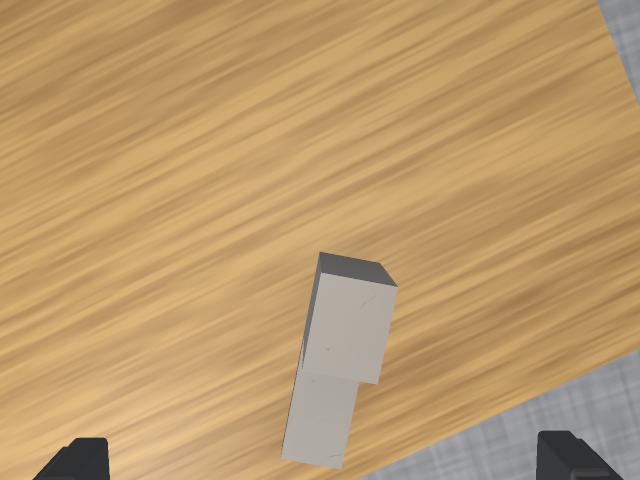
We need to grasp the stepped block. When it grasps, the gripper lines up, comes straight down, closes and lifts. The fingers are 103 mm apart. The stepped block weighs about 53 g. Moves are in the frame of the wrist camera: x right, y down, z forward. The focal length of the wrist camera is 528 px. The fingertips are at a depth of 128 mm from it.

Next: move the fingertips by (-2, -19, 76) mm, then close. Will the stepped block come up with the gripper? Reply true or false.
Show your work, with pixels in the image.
Open fingertips: (182, 336) and (448, 333)
Their height above the table: 22 mm
Way in: clear.
The fingers overlap it by 27 mm from their tips.
Width at the pads: 26 mm
Once gripped, the pads press on it head-on.
Weight: about 53 g
Center of mass: (339, 335), 1 mm horizontally from the middle of where it's gripped
The pads can hold that.
Answer: true
